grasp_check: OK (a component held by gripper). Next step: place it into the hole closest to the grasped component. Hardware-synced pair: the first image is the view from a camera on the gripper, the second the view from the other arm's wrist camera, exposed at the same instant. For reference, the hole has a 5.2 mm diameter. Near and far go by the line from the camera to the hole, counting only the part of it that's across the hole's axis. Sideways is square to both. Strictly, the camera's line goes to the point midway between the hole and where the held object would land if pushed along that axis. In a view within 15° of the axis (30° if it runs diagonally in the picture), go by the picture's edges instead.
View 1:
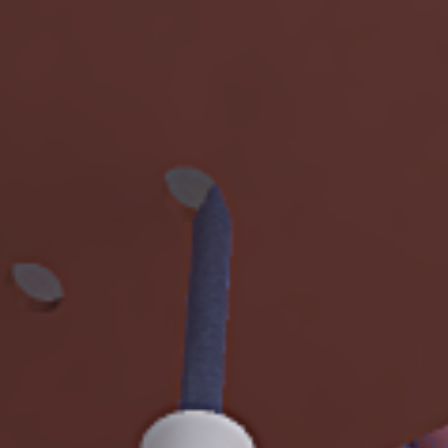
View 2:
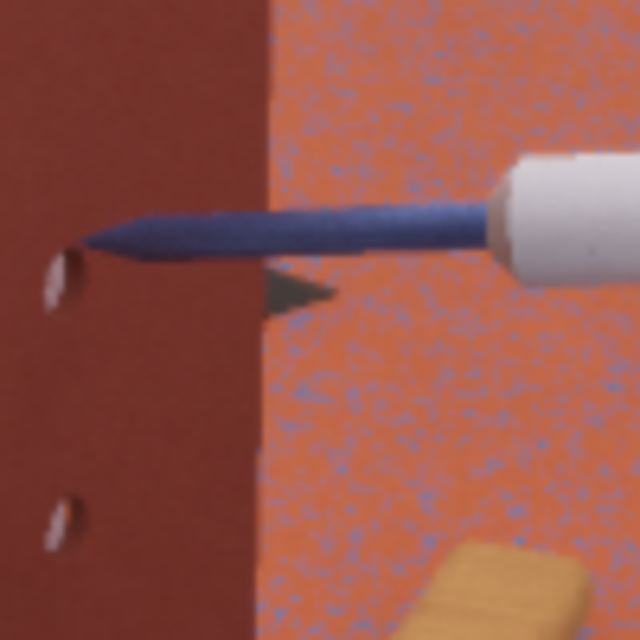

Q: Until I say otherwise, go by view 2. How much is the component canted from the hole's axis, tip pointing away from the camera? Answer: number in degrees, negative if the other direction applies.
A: -8
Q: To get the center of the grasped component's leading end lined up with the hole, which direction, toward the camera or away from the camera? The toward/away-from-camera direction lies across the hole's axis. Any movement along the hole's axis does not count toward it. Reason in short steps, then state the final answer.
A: View 2: tip at (79, 241), hole at (66, 283)
View 1: tip at (214, 185), hole at (189, 194)
Let g be the gap along the axis, d the offset away from view 2's camera, and s the offset downward in view 2
s ≈ -3.0 mm
In view 2 it looks 0.3 mm out along the axis: 0.86 g + 0.51 d = 0.3
In view 1 it looks 1.5 mm across the axis (right is positive): 0.67 d - 0.74 s = 1.5
Solving: g = 1.0 mm, d = -1.1 mm
So: away
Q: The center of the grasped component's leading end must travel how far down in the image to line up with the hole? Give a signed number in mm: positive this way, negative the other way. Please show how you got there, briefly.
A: Tip at (79, 241), hole at (66, 283)
Gap along the axis ≈ 1.1 mm
Pushed straight in, it lands at (66, 239)
Its miss has a component of 43.2 px up in the image
Scale that way ≈ 14.56 px/mm
Offset = 43.2 / 14.56 = 3.0 mm
So: 3.0
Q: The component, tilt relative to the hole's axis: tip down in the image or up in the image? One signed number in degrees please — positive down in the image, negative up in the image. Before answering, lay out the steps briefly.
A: Tip at (79, 241)
30 mm back along its center line: (513, 224)
If it were straight, that would be at (483, 318)
The difference has a component of 100.4 px up in the image
At about 15.93 px/mm, that's 100.4 / 15.93 = 6.3 mm
Its rear end leans asin(6.3 / 30) = 12° that way, so its tip points down in the image
So: 12
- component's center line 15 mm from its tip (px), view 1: (206, 309)
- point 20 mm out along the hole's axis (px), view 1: (114, 342)
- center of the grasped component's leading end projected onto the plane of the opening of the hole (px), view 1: (218, 178)
